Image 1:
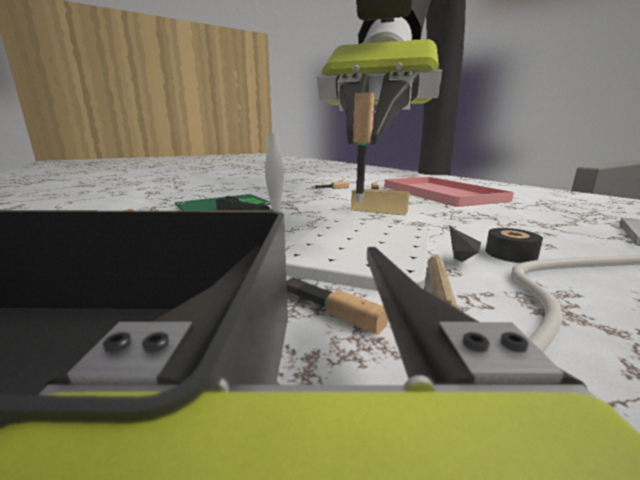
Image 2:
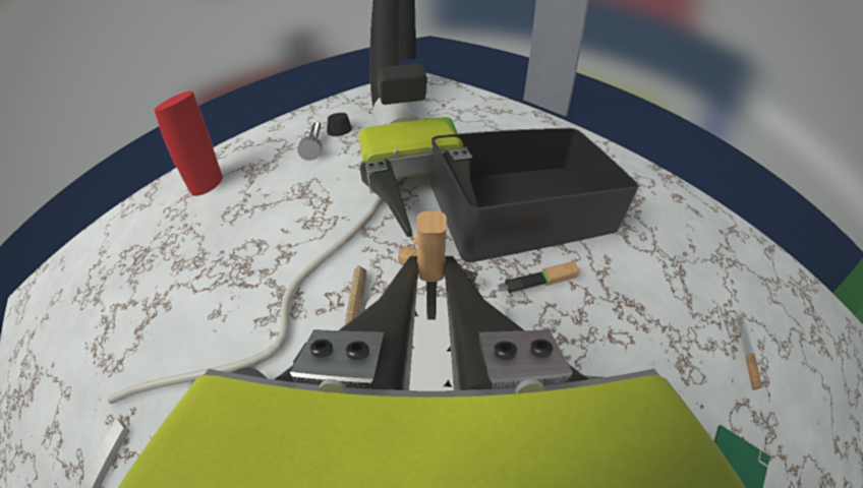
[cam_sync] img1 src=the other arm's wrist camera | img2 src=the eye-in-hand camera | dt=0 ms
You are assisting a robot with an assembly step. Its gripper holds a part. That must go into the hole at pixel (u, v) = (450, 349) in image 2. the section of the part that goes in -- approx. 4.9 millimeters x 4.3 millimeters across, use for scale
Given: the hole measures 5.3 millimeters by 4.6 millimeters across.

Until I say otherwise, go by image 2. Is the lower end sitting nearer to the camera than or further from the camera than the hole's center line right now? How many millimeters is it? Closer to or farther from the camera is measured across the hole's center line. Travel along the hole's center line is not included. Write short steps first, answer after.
Image 2: lower end at x=431, y=318, hole at x=450, y=349
Image 1: lower end at x=359, y=201, hole at x=341, y=248
Let g be the gap along the axis, d the offset away from image 2's camera, and s the offset to the right in image 2
s ≈ -12.1 mm
In image 2 it looks 15.1 mm out along the axis: 0.44 g + 0.9 d + 0.06 s = 15.1
In image 1 it looks 31.9 mm out along the axis: 0.94 g - 0.34 d + 0.09 s = 31.9
Solving: g = 35.2 mm, d = 0.4 mm
=> Further, 0.4 mm
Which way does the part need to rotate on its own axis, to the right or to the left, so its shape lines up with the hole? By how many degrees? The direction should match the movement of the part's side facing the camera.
Can't tell exactly from this view: somewhere between 22 degrees left and 12 degrees right. A closer look or another angle would help.
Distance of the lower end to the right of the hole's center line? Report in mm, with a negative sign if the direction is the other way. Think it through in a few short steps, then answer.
Lower end at x=431, y=318, hole at x=450, y=349
Gap along the axis ≈ 35.3 mm
Pushed straight in, it lands at x=431, y=347
Its miss has a component of 19.7 px to the left
Scale that way ≈ 1.63 px/mm
Offset = 19.7 / 1.63 = 12.1 mm
=> -12.1
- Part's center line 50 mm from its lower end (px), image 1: x=363, y=123
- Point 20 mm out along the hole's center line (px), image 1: x=341, y=221
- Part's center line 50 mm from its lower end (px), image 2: x=431, y=252
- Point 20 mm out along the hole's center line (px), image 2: x=452, y=334
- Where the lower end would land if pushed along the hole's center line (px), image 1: x=357, y=250
